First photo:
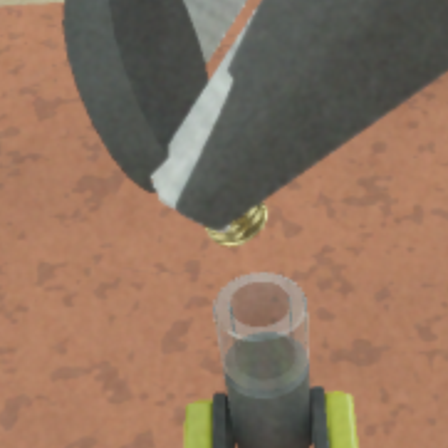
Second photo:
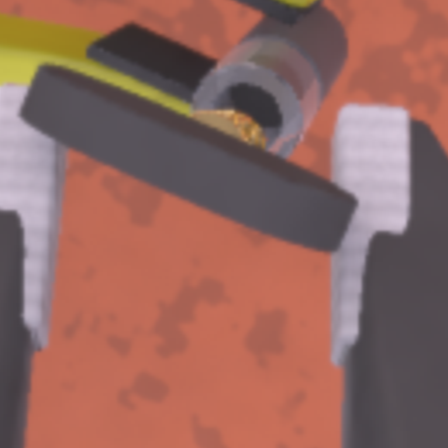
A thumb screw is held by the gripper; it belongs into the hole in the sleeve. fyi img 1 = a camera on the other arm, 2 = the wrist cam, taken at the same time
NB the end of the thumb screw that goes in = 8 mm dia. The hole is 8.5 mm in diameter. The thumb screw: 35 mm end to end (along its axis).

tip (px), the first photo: (240,225)
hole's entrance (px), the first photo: (259,303)
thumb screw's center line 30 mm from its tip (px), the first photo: (118,10)
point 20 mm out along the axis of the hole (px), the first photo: (248,188)
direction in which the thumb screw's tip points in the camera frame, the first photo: [0.33, 0.59, 0.73]
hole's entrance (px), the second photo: (245,119)
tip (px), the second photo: (228,148)
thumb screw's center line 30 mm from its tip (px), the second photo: (178,157)
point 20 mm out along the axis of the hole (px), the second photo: (201,178)
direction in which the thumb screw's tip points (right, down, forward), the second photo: [0.13, -0.04, 0.99]
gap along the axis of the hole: 13.7 mm
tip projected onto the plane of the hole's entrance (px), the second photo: (257,110)
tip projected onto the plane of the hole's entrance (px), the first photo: (248,300)
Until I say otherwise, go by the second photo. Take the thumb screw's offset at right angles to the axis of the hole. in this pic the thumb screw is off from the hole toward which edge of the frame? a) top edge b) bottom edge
a
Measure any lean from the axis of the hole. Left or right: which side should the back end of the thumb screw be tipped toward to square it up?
Left
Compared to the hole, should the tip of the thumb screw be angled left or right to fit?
Right.
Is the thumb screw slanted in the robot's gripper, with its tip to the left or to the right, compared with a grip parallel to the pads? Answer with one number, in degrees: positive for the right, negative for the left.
9
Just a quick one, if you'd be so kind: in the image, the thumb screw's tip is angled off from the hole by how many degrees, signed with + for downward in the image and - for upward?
+17°
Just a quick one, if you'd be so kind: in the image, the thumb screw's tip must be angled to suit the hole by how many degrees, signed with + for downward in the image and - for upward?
-17°
